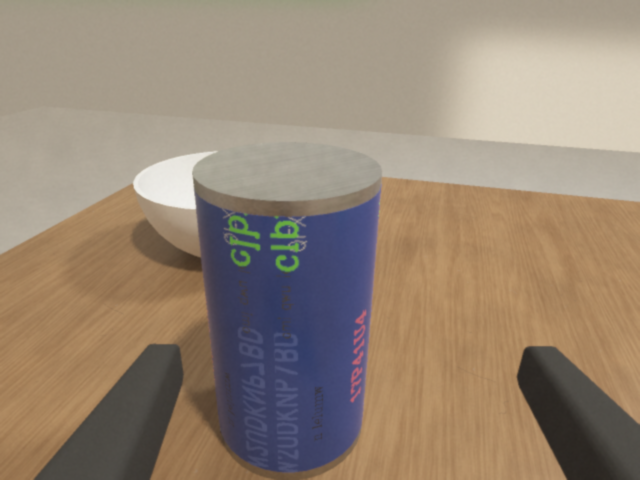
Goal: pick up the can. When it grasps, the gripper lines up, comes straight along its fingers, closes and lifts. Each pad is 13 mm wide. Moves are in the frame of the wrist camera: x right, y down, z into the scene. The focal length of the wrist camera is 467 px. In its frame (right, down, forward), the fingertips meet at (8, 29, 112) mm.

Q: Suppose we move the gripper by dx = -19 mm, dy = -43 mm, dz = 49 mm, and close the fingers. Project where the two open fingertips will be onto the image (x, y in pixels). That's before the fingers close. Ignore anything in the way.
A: (167, 199) and (403, 202)

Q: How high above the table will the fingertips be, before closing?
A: 113 mm

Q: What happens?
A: It's held firmly, and lifts cleanly.

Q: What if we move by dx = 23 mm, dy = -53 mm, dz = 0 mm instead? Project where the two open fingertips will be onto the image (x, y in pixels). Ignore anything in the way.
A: (279, 139) and (616, 144)

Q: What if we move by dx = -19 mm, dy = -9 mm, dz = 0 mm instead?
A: (101, 325) and (440, 327)
